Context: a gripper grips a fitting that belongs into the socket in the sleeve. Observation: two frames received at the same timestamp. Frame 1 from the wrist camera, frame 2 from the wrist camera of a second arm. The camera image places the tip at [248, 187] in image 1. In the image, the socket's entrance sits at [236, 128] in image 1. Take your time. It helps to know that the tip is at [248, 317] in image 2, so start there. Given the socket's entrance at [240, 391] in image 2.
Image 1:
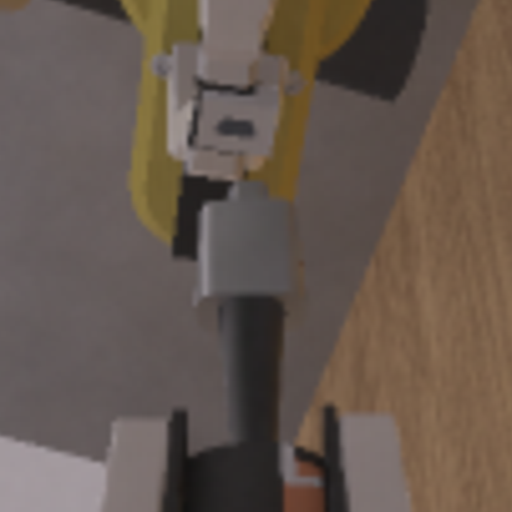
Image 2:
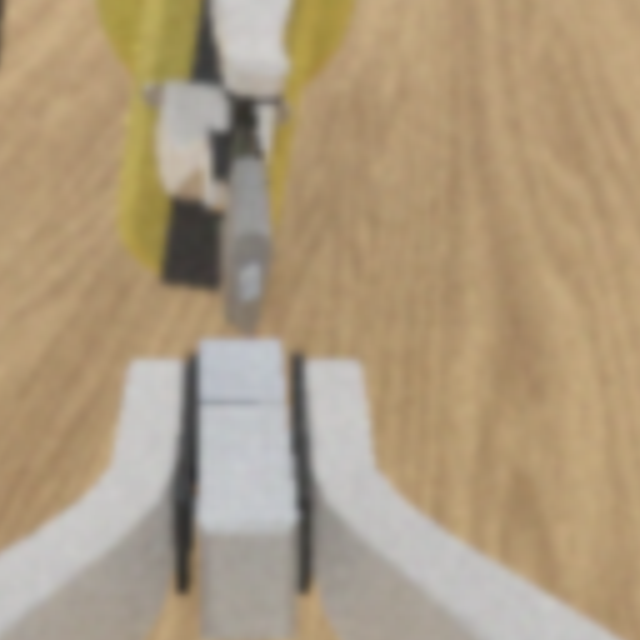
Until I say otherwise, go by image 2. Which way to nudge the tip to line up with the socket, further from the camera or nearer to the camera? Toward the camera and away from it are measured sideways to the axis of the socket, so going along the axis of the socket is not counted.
nearer
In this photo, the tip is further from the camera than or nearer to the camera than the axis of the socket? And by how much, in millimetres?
further, 2.5 mm
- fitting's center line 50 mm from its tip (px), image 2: [244, 166]
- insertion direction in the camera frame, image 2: [0.03, 0.35, -0.94]
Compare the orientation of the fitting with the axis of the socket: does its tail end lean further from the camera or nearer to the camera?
further
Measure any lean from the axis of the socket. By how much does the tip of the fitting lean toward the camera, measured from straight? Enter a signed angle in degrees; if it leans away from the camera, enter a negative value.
2°
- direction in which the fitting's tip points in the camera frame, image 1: [0.00, -0.38, 0.93]
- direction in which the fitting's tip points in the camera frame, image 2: [0.02, 0.31, -0.95]
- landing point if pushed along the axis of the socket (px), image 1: [252, 138]
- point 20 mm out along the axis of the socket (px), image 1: [230, 176]
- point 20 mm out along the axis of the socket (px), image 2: [236, 296]
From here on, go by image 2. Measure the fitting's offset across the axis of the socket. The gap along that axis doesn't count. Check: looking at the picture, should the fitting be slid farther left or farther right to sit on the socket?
Farther left
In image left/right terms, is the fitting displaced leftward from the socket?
No
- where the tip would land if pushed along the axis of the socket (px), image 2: [253, 414]
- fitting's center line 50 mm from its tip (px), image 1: [252, 377]
